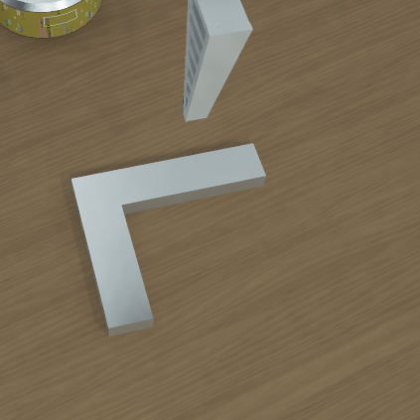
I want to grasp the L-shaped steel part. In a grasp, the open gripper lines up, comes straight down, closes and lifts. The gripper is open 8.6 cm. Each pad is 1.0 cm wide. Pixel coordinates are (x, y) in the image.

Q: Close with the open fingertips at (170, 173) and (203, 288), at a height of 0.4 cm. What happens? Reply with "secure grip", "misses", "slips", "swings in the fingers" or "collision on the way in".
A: collision on the way in
